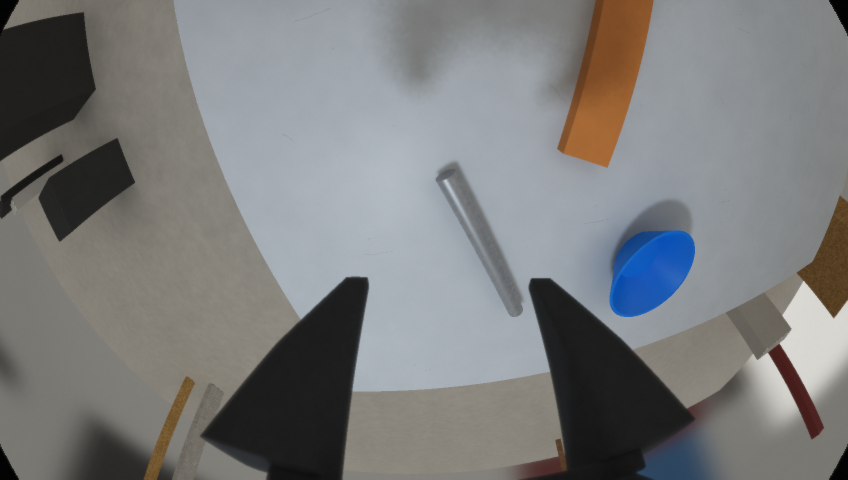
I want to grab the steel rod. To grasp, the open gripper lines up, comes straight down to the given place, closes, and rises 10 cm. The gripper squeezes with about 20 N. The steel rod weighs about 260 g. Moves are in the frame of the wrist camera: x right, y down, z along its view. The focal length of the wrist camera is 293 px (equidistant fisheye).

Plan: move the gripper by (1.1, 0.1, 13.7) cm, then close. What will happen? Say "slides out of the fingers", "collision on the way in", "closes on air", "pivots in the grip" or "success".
collision on the way in

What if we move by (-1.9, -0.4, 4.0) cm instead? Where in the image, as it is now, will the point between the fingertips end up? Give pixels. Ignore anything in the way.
(406, 264)

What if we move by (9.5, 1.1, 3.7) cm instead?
(605, 287)
